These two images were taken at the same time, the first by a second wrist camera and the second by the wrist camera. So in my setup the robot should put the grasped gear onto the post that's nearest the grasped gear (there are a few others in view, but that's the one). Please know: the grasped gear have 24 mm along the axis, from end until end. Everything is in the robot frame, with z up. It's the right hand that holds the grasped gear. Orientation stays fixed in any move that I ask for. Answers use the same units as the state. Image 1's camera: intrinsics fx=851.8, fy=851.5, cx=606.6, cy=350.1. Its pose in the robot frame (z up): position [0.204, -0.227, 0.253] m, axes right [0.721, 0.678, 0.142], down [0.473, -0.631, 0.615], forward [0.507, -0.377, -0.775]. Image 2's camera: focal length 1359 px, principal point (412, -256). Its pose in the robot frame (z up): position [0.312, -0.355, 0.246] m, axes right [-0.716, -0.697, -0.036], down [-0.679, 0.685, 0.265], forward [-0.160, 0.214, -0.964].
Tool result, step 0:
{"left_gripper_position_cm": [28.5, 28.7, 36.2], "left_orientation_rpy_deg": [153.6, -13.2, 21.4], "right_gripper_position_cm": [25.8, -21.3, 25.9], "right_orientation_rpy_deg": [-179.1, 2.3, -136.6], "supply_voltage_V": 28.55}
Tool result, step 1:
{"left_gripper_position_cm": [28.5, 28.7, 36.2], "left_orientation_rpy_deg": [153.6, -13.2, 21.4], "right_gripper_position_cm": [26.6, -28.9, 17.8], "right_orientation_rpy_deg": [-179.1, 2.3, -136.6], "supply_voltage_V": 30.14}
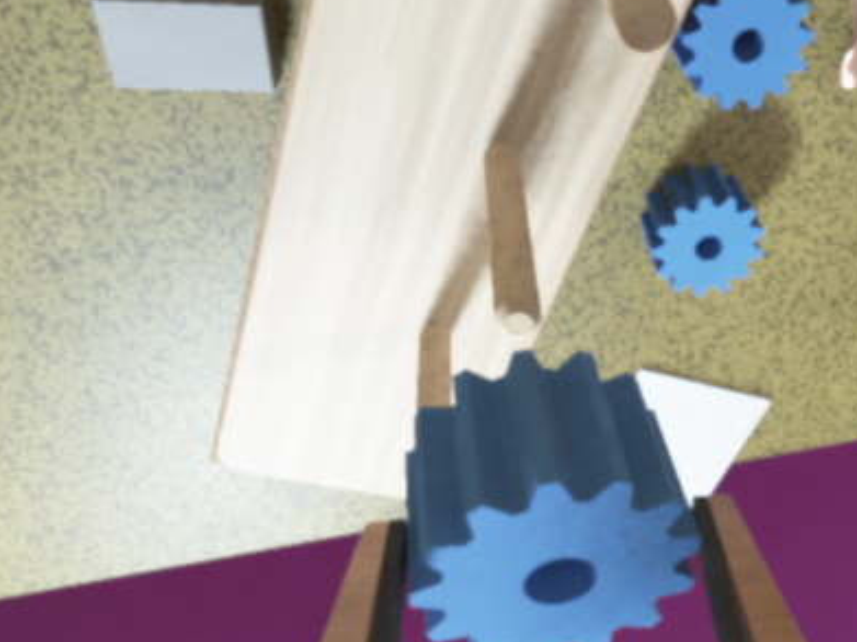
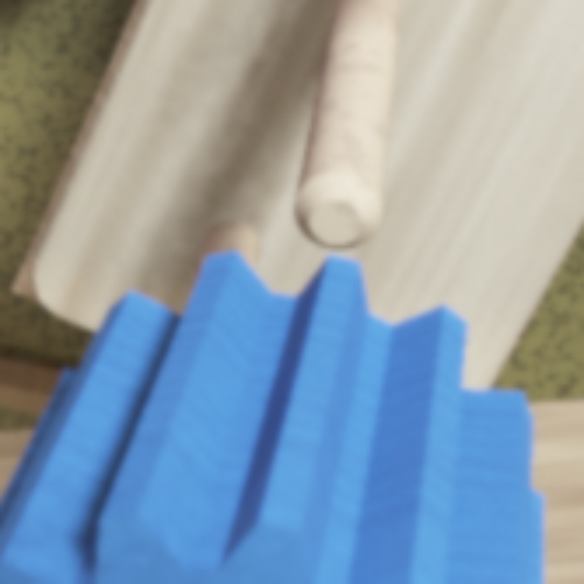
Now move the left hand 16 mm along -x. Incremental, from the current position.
[-1.6, 0.0, 0.0]
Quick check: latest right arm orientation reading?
[-179.1, 2.3, -136.6]
